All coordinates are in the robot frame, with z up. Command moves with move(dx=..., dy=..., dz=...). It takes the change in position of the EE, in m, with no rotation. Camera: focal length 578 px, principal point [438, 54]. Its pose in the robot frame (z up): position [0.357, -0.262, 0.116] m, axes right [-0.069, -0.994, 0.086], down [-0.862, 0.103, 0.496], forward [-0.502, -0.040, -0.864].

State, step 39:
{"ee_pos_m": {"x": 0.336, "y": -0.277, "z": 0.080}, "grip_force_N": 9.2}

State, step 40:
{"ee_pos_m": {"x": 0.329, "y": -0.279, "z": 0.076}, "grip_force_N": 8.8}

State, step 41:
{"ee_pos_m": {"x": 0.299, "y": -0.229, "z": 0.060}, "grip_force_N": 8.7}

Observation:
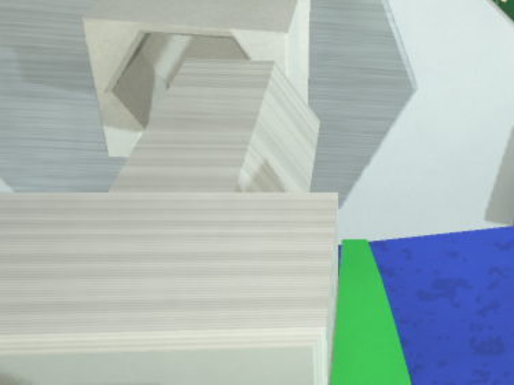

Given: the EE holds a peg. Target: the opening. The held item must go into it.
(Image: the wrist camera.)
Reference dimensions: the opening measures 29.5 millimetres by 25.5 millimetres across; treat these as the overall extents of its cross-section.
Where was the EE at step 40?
{"x": 0.329, "y": -0.279, "z": 0.076}
